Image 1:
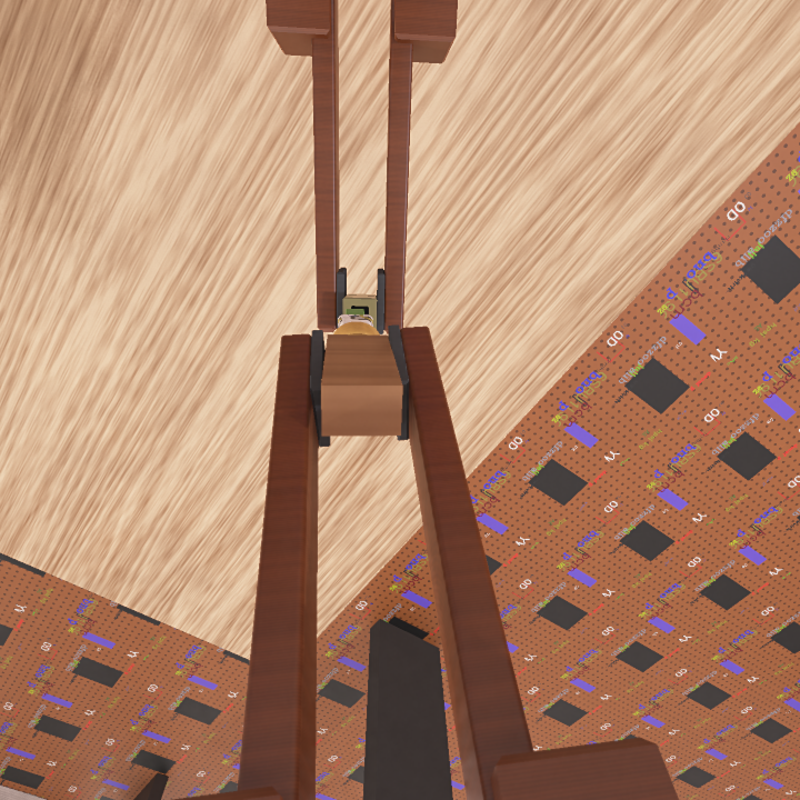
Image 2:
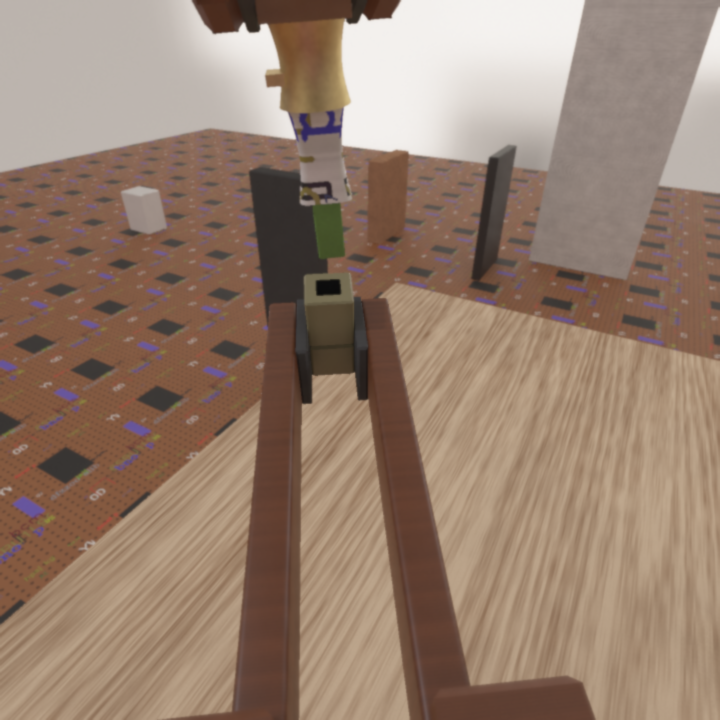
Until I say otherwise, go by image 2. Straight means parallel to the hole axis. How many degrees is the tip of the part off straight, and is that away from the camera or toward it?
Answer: 7°, toward the camera

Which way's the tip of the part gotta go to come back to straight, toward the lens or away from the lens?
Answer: Away

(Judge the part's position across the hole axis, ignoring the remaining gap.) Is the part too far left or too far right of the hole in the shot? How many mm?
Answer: Right, 1 mm

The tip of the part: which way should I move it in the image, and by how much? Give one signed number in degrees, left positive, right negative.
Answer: 3°

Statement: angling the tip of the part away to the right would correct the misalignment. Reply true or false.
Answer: false
